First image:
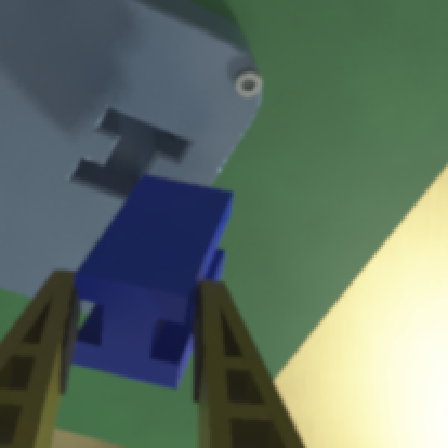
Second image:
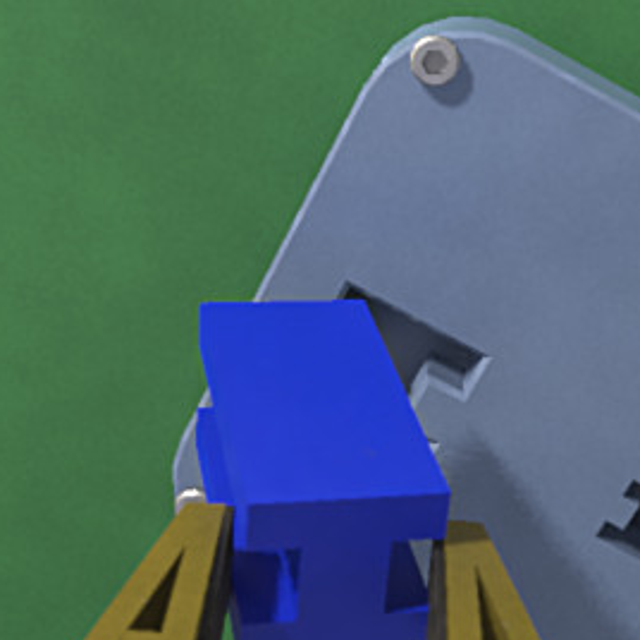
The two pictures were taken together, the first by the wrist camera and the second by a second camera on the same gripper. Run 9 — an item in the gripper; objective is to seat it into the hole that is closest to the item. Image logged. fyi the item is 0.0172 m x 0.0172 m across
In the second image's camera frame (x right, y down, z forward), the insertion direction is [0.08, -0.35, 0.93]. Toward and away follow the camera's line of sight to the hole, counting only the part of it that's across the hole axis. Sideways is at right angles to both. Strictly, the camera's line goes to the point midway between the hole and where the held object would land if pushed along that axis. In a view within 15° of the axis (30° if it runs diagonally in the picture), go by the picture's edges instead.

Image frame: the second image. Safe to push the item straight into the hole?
No. Tilt the item's tail end 20° left and 2° to the near side, pivoting on its tip. Twist it 23° clockwise, as seen from its tail end. Shift the item 11 mm right and 3 mm to the far side. Then slide it straight in.
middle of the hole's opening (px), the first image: (130, 160)
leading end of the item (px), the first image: (184, 222)
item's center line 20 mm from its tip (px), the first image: (155, 277)
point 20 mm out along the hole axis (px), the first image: (133, 220)
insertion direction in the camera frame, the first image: [-0.09, -0.56, 0.82]
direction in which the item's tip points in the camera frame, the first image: [0.23, -0.41, 0.88]
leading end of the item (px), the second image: (278, 373)
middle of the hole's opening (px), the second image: (381, 385)
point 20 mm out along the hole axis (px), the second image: (360, 458)
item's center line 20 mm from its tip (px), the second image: (311, 477)
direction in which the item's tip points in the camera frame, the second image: [-0.24, -0.48, 0.84]
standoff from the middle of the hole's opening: 13 mm
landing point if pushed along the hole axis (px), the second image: (298, 332)
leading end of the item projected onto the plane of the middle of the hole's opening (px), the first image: (178, 184)

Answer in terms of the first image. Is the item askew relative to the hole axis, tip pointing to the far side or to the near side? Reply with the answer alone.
far side

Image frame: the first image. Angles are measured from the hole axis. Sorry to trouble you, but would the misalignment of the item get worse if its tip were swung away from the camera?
Yes
